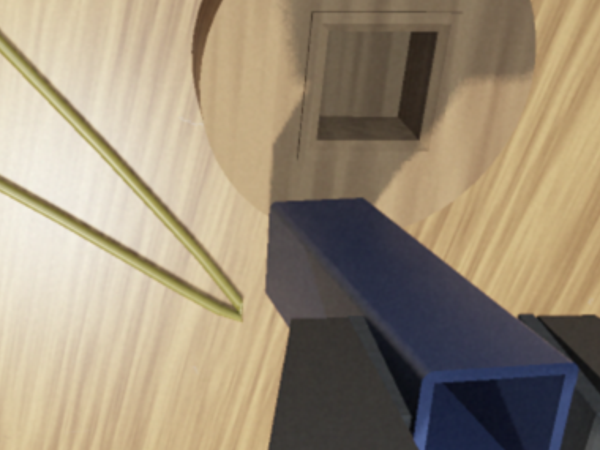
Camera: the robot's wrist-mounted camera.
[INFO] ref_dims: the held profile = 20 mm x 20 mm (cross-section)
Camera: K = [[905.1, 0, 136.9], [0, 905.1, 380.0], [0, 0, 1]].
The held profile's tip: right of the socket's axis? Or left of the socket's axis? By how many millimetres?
12.5 mm left

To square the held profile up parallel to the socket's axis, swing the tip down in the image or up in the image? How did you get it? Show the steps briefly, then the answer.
Tip at (315, 248)
50 mm back along its center line: (409, 350)
If it were straight, that would be at (372, 377)
The difference has a component of 25.4 px up in the image
At about 5.68 px/mm, that's 25.4 / 5.68 = 4.5 mm
Its back end leans asin(4.5 / 50) = 5° that way, so its tip points down in the image
So: up

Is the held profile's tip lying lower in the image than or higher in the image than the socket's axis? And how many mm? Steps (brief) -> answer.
Tip at (315, 248), socket at (377, 89)
Gap along the axis ≈ 16.0 mm
Pushed straight in, it lands at (302, 218)
Its miss has a component of 129.3 px down in the image
Scale that way ≈ 4.73 px/mm
Offset = 129.3 / 4.73 = 27.3 mm
So: 27.3 mm lower

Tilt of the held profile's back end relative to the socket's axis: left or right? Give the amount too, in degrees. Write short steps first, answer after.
Tip at (315, 248)
50 mm back along its center line: (409, 350)
If it were straight, that would be at (372, 377)
The difference has a component of 33.3 px right
At about 6.5 px/mm, that's 33.3 / 6.5 = 5.1 mm
Its back end leans asin(5.1 / 50) = 6° that way, so its tip points left
So: 6 degrees right
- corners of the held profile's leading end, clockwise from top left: (269, 201), (368, 197), (358, 292), (264, 297)
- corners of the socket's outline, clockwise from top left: (330, 32), (441, 33), (421, 143), (317, 142)
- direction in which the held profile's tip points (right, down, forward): [-0.11, -0.44, 0.89]
